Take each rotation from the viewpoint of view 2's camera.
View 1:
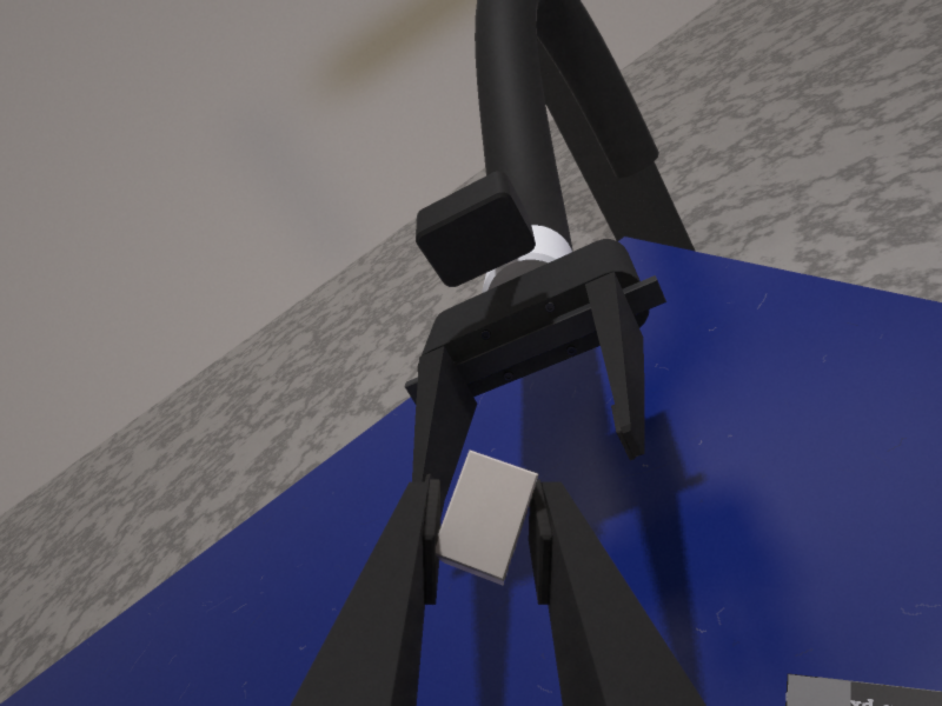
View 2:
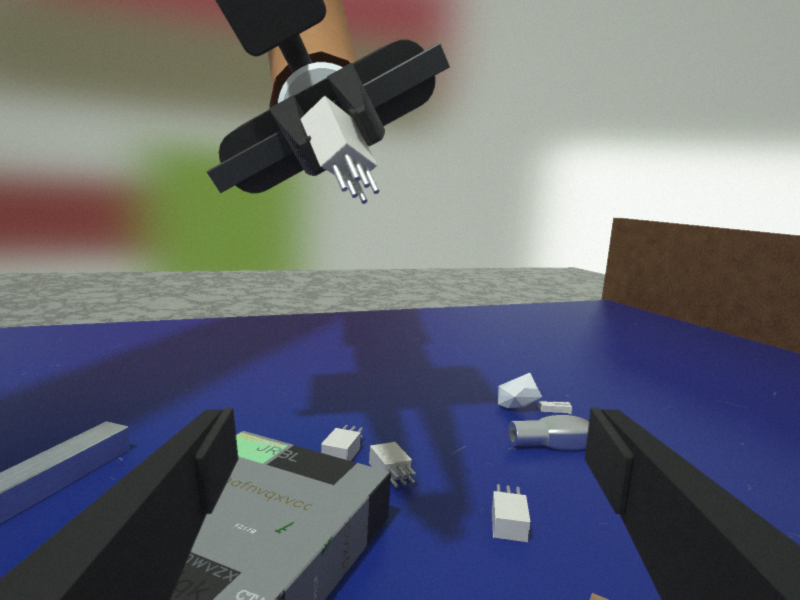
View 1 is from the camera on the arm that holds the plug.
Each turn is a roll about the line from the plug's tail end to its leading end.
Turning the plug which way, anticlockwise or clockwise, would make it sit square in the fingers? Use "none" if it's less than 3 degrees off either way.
Clockwise

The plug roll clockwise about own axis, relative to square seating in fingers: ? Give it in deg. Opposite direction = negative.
-20

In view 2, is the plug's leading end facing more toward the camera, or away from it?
Toward
